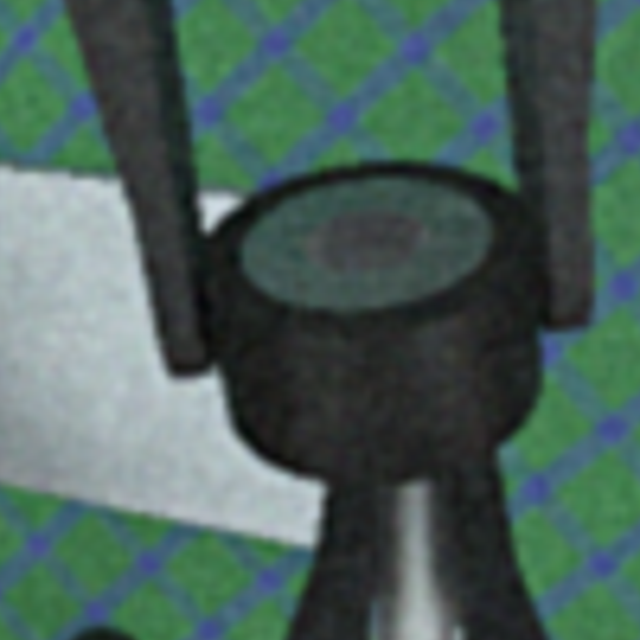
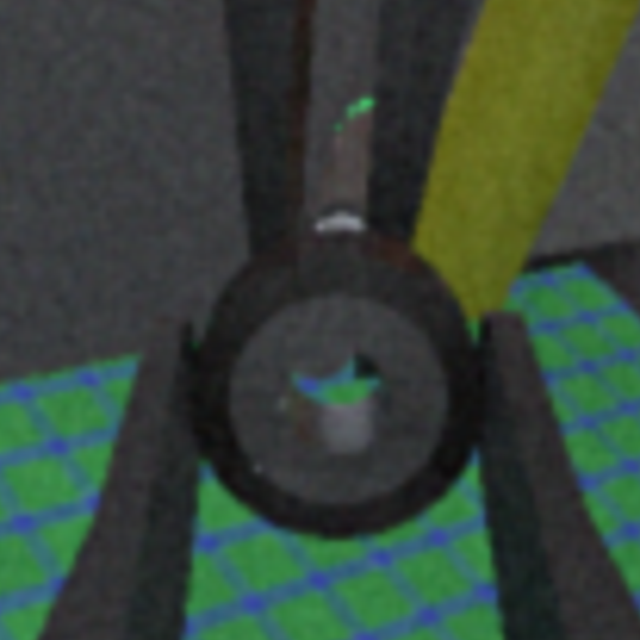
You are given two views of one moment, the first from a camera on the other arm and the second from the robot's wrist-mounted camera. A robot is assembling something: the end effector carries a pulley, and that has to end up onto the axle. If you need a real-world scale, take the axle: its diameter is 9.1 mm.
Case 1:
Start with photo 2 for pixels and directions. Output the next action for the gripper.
Swing the pulley's rear end 3 degrees left and 4 degrees farther from the camera, pivoting on its leading end. Move the pulley 0.003 m left. Then guide it straight on.
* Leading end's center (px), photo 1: [383, 390]
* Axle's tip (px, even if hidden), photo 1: [412, 409]
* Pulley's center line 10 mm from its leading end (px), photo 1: [373, 303]
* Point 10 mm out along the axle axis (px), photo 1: [410, 318]
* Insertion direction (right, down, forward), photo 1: [0.00, 0.82, 0.58]
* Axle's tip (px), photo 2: [315, 343]
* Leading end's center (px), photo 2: [337, 358]
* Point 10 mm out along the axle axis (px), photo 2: [308, 372]
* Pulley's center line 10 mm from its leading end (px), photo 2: [337, 383]
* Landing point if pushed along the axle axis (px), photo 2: [338, 354]
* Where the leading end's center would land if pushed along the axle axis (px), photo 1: [384, 403]
